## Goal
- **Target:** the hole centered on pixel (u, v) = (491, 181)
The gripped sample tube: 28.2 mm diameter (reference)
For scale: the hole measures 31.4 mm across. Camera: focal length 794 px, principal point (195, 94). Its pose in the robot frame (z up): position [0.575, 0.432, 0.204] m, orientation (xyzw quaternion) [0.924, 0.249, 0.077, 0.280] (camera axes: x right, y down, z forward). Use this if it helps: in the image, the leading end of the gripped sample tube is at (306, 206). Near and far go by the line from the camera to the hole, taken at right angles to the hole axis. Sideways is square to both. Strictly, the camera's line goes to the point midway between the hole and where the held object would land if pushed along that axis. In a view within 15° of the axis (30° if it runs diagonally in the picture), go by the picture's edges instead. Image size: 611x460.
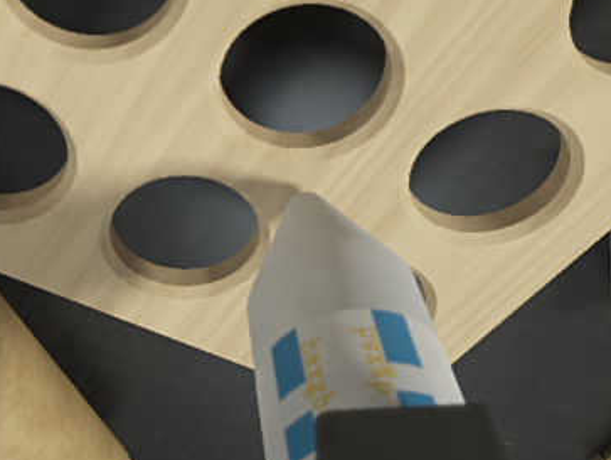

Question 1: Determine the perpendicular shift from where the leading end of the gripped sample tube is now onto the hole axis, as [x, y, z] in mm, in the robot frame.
[30.6, 20.4, 0.0]

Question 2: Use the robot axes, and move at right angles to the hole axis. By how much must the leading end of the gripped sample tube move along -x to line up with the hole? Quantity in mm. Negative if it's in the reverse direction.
-31

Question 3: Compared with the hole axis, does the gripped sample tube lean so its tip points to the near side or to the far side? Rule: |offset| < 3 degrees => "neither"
neither

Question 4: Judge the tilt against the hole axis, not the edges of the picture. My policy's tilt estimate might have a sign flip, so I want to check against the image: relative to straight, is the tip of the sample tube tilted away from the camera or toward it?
The tip is tilted away from the camera.

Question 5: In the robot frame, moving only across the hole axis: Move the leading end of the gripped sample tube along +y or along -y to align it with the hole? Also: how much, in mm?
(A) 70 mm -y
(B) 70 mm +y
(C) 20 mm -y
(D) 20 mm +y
D

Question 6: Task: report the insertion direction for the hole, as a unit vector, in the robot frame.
[0.00, 0.00, -1.00]

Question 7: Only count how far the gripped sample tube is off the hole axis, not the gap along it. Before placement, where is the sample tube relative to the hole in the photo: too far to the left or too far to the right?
It's too far to the left.

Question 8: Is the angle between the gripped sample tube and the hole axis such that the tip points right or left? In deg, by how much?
left, 3.4 degrees

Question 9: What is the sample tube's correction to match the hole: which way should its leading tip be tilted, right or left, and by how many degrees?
Right, 3.4 degrees

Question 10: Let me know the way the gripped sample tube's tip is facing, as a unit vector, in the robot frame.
[-0.01, -0.06, -1.00]
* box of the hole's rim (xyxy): [410, 116, 573, 239]
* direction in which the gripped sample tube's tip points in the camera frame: [-0.05, -0.51, 0.86]
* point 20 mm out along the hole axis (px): (527, 255)
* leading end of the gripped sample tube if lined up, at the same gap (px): (499, 196)
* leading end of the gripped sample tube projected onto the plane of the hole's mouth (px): (303, 190)
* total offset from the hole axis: 37 mm
